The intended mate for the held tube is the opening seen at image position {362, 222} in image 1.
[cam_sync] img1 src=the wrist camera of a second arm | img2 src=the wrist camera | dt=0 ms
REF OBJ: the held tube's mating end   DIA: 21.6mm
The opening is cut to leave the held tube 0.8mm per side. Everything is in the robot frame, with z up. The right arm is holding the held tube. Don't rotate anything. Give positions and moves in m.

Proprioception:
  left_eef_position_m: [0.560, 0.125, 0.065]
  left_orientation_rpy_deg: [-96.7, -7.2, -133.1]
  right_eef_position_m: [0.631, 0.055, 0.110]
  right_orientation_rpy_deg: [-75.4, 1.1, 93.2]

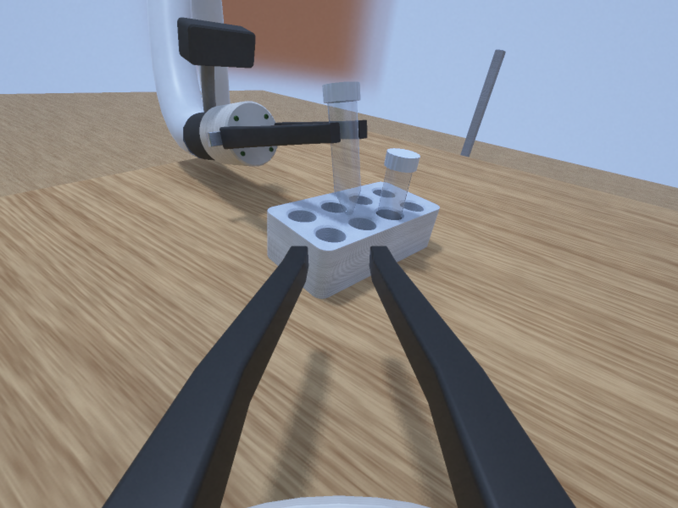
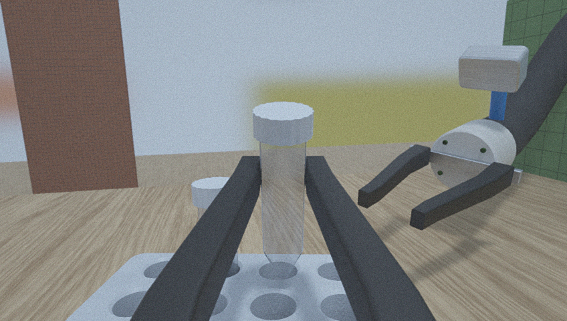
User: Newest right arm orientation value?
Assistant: [-75.4, 1.1, 93.2]
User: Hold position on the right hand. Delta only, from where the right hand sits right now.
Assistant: [0.000, 0.000, 0.000]
